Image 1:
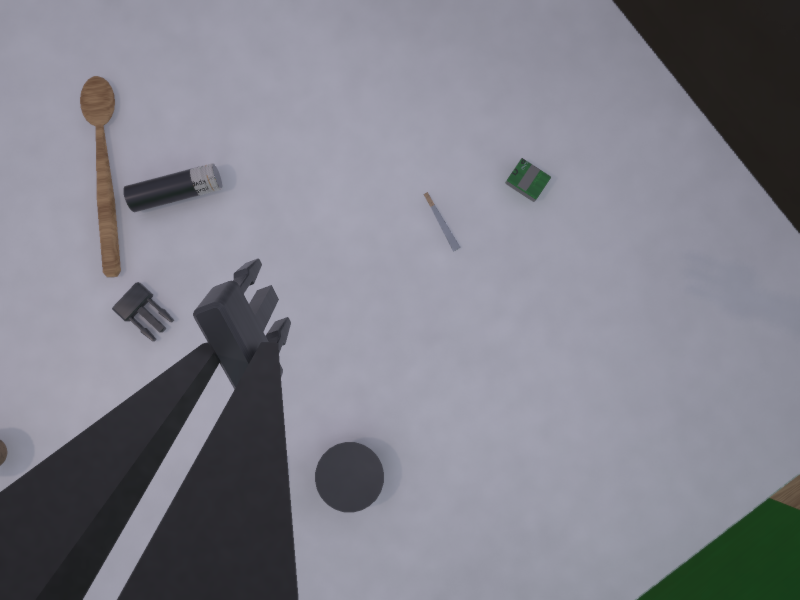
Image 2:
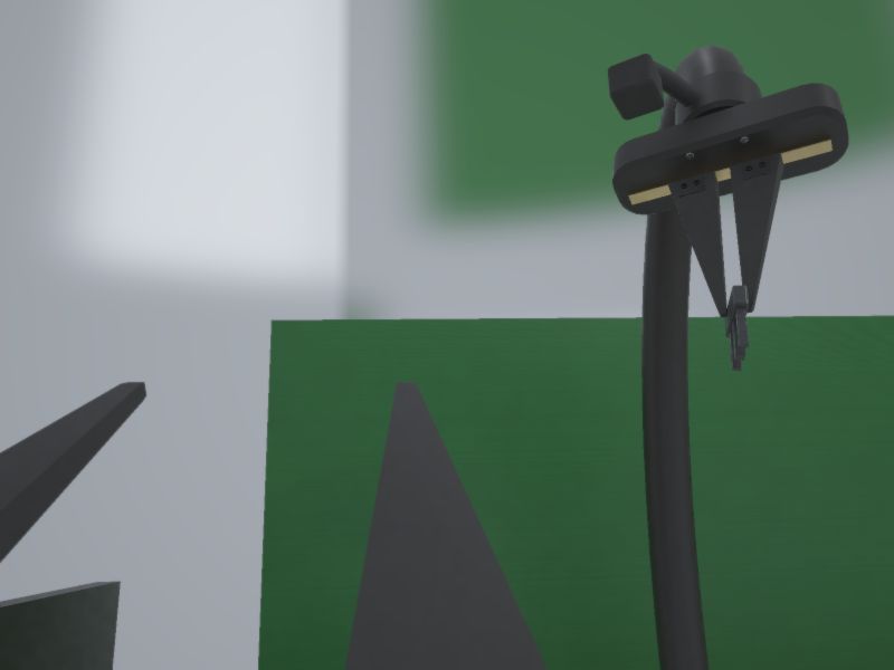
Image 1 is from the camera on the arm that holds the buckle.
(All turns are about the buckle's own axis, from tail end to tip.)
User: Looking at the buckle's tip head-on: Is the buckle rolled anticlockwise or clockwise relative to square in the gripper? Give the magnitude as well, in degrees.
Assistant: 21° clockwise
